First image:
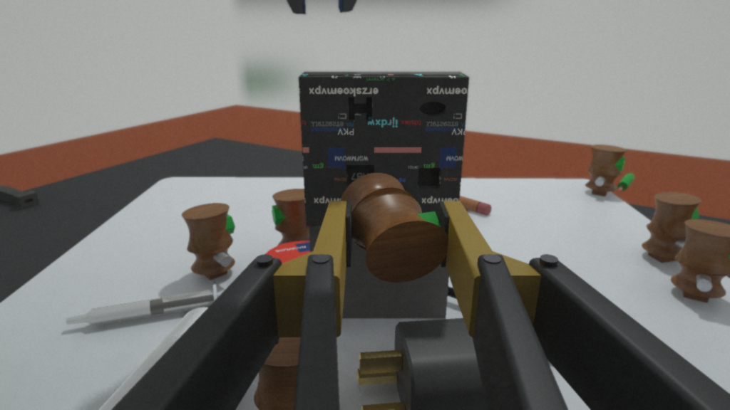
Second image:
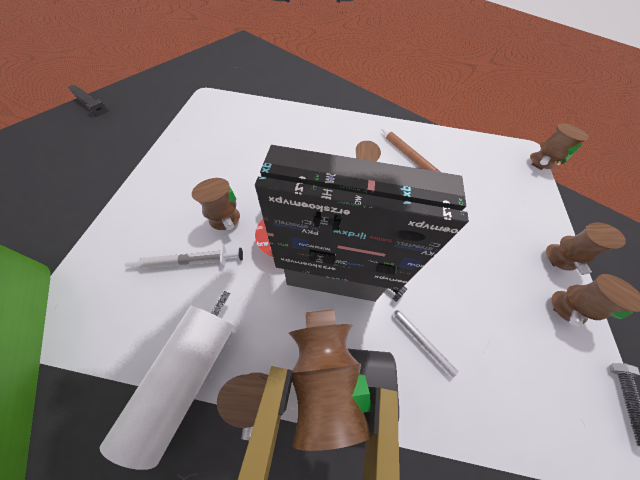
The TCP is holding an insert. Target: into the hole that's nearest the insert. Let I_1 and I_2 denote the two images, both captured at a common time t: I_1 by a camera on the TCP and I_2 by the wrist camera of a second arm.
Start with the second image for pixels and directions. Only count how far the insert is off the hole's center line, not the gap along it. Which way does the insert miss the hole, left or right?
right

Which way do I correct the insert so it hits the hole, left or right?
left

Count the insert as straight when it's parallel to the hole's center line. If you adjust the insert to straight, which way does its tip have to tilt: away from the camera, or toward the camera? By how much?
Away from the camera, 4 degrees

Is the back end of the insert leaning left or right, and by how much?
Right, 17°

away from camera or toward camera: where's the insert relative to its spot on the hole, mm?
toward camera, 1.1 mm

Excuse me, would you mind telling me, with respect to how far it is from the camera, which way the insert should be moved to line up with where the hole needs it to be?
Farther from the camera

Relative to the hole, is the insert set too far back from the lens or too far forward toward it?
Too far forward toward the lens, 1.1 mm.
